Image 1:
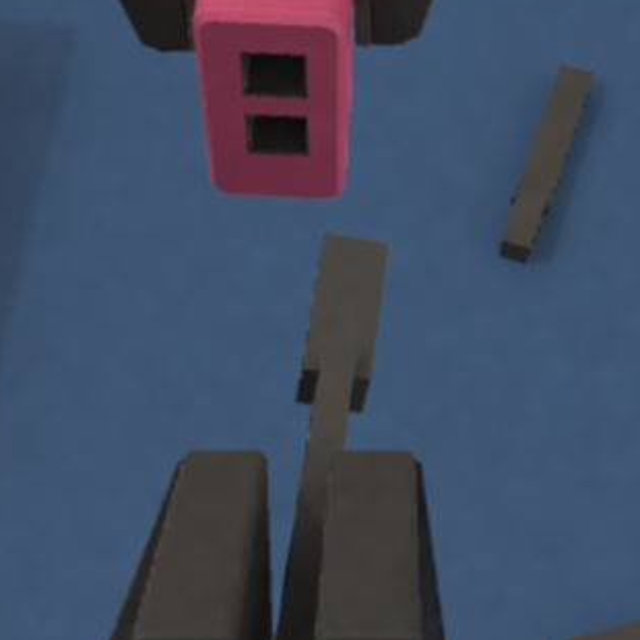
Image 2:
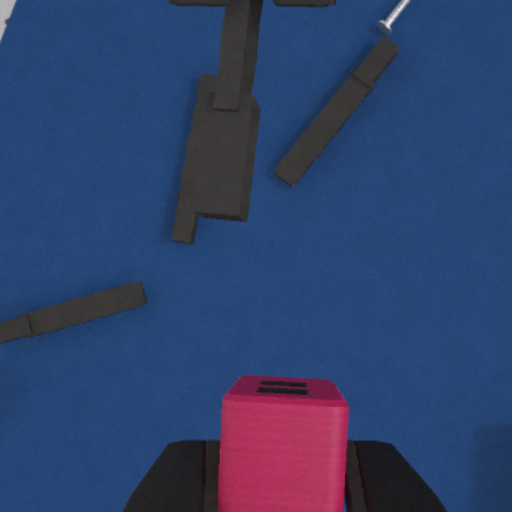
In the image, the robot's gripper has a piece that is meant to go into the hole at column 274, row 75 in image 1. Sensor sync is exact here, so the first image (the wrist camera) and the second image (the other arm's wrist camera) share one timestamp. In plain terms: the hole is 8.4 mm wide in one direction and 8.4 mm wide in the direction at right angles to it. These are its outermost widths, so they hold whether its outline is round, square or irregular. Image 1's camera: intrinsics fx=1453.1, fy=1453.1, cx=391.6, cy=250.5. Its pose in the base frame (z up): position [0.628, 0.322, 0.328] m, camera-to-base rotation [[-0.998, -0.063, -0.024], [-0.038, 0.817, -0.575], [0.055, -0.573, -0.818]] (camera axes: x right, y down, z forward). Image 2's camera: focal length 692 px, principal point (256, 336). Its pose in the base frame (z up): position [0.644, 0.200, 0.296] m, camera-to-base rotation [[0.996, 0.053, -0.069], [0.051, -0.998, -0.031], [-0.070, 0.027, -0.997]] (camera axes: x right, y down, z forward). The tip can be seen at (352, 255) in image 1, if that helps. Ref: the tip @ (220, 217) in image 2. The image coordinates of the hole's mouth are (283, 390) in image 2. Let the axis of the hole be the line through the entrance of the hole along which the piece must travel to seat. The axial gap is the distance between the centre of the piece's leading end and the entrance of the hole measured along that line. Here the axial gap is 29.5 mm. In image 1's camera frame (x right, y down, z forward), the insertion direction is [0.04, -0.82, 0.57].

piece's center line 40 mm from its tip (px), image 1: (308, 547)
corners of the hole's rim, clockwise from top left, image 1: (242, 53), (303, 56), (304, 97), (245, 94)
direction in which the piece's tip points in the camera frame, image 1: [0.10, -0.80, 0.59]
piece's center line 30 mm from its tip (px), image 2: (240, 41)
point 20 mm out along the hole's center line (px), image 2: (289, 275)
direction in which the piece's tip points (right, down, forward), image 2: [-0.12, 0.99, 0.05]
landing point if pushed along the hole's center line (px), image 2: (211, 386)
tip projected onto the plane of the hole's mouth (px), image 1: (363, 80)
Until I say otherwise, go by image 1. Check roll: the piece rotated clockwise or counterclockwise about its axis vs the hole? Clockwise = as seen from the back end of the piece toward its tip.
clockwise
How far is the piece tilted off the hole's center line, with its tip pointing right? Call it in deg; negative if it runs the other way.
4
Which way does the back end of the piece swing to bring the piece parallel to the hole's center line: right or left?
right
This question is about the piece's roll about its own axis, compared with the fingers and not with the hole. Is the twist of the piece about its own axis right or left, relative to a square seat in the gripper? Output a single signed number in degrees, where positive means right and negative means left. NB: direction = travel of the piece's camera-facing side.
9
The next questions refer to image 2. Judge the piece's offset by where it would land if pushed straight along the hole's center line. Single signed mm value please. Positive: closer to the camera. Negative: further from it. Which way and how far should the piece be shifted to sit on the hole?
1
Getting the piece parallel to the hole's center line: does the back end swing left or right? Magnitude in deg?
left, 4°
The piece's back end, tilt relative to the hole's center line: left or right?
right
